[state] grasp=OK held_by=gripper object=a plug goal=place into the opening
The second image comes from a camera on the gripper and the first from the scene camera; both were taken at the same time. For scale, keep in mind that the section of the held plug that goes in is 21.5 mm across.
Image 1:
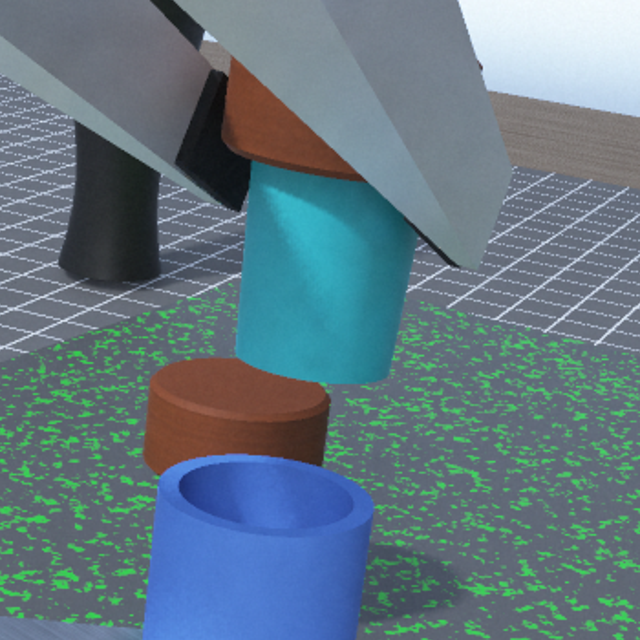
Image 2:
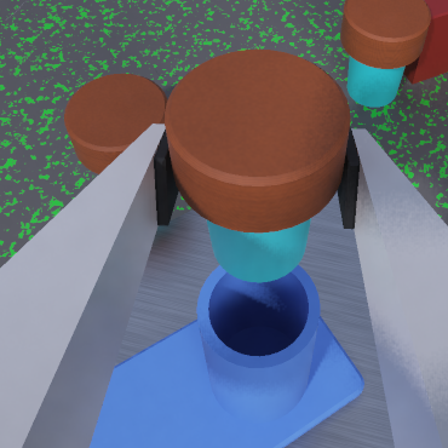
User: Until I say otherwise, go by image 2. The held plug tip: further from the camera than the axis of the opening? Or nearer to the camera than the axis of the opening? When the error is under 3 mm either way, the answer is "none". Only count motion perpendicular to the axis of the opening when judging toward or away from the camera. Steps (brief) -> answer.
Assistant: Image 2: tip at (259, 240), opening at (258, 306)
Image 1: tip at (312, 361), opening at (266, 493)
Let g be the gap along the axis, d the offset away from image 2's camera, and s the offset to the right in image 2
s ≈ 0.2 mm
In image 2 it looks 13.4 mm out along the axis: 0.39 g + 0.92 d = 13.4
In image 1 it looks 17.2 mm out along the axis: 0.93 g + 0.32 d - 0.16 s = 17.2
Solving: g = 15.8 mm, d = 7.9 mm
=> Further

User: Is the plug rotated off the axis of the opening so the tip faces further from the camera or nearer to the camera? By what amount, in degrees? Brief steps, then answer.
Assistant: If it were straight, the plug would be seen about 29° from end-on
It's seen about 32° from end-on
Its tail end leans 32 - 29 = 3° further from the camera, so its tip points nearer to the camera
=> Nearer, 3 deg
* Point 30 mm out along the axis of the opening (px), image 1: (294, 262)
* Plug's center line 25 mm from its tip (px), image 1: (341, 165)
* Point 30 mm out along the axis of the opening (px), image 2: (258, 240)
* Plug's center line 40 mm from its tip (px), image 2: (258, 108)
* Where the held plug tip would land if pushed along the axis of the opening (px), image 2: (259, 273)
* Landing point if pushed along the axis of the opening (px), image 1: (297, 477)

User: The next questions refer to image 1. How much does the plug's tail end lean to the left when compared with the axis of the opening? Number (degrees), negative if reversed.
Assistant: -1

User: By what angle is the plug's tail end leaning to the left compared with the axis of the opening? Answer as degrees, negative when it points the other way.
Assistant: -1
